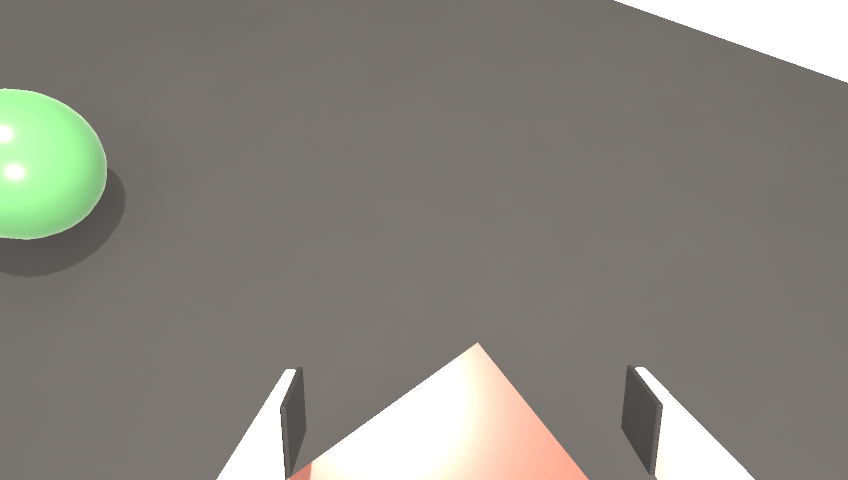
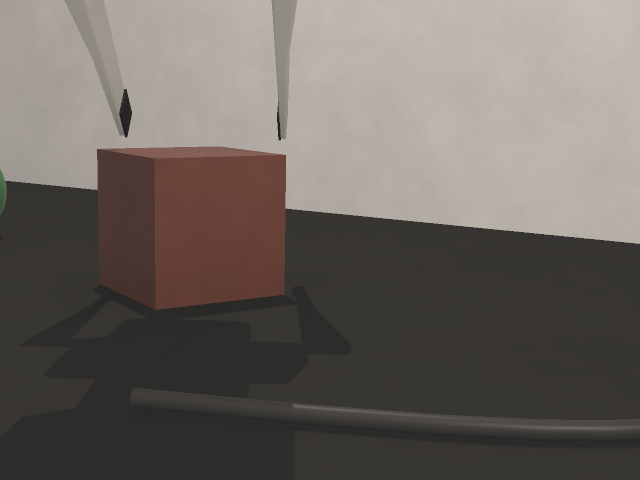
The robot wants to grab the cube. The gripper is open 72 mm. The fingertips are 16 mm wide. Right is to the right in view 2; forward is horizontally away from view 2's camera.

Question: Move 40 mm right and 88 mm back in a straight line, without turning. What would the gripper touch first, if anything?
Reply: Nothing
